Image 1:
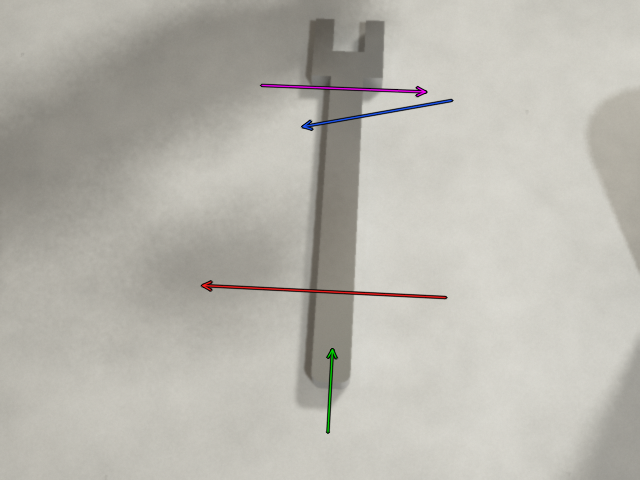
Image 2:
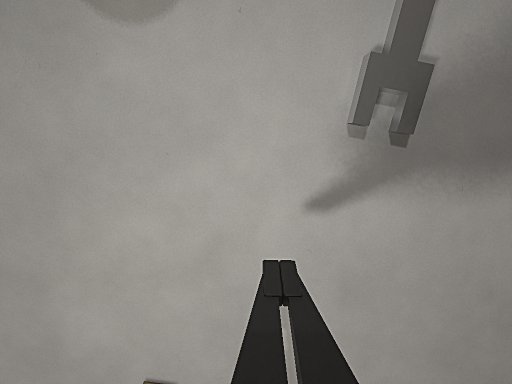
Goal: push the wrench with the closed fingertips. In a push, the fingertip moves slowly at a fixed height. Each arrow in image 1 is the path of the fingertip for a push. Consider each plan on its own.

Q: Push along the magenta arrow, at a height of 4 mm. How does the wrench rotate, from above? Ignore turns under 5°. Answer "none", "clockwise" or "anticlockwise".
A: clockwise

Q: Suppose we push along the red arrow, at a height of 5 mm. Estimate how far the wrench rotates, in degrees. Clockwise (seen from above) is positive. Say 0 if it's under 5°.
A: 35
